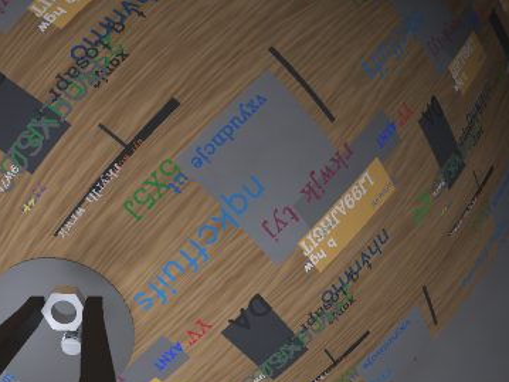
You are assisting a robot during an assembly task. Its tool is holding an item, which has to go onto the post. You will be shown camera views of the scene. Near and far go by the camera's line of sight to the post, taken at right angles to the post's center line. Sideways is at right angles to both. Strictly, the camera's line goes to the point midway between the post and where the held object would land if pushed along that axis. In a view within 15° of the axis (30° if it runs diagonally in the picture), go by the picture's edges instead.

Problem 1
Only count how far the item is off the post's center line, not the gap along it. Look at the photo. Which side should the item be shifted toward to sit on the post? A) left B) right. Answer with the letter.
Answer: B
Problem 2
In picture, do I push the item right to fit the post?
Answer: Yes
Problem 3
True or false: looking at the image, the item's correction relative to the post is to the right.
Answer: True
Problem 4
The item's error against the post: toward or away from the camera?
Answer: Toward
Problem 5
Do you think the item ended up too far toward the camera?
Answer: Yes
